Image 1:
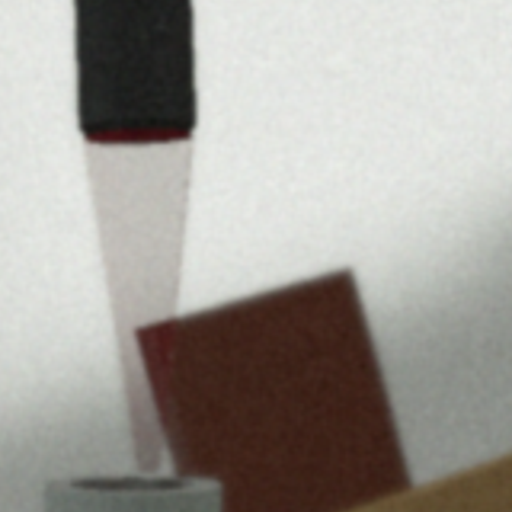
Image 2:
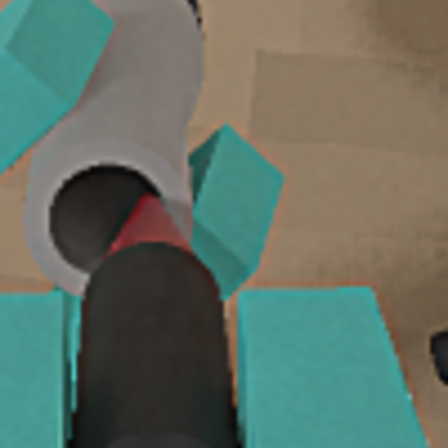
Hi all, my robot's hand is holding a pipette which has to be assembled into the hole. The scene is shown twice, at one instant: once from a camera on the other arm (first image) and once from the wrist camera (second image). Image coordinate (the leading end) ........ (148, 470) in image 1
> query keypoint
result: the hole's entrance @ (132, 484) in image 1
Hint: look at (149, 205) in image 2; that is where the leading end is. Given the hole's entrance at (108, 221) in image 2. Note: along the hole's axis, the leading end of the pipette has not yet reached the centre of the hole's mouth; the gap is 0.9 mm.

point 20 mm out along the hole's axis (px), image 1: (132, 278)
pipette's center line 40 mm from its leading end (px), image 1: (135, 74)
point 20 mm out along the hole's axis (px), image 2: (106, 288)
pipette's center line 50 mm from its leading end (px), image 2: (153, 369)
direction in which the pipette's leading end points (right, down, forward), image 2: [0.00, -0.21, 0.98]
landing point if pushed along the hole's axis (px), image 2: (149, 202)
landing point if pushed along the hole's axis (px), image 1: (148, 479)
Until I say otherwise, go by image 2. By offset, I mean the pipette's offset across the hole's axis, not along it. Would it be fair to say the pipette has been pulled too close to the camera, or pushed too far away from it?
pulled
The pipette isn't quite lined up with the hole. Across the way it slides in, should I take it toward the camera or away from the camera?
away
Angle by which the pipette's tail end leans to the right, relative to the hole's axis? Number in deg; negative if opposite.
0
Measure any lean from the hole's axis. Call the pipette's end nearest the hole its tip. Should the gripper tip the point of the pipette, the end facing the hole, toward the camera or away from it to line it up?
Toward the camera
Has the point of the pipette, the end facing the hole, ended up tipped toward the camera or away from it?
Away from it
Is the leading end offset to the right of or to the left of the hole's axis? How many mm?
right, 4.2 mm
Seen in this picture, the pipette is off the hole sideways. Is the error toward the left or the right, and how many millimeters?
Toward the right, 4.2 mm
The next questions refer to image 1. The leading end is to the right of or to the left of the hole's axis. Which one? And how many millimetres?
right, 1.7 mm
